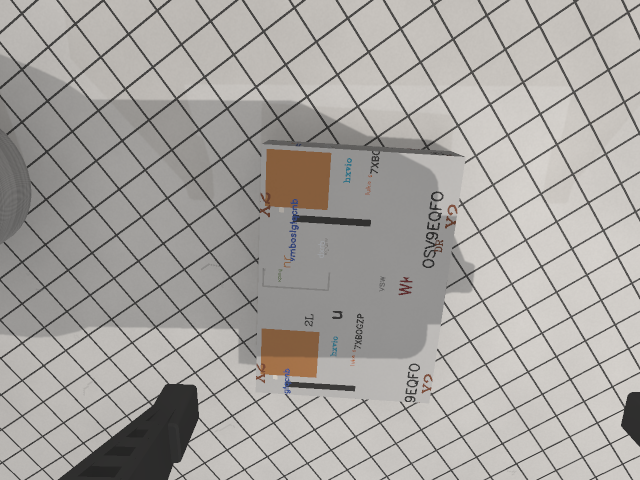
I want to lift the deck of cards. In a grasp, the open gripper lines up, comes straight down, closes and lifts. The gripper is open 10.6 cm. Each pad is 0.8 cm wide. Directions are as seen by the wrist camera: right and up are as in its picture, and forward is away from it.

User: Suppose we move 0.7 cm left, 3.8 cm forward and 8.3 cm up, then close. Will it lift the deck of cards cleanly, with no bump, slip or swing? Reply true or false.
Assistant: false

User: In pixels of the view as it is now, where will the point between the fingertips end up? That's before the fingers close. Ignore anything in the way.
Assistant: (367, 114)

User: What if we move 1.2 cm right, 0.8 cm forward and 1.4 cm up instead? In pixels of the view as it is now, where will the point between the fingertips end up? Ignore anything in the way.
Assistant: (446, 341)

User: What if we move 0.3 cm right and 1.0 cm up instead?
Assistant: (422, 366)

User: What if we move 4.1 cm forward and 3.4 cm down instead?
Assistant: (385, 461)

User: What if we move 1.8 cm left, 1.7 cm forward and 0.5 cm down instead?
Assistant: (335, 400)
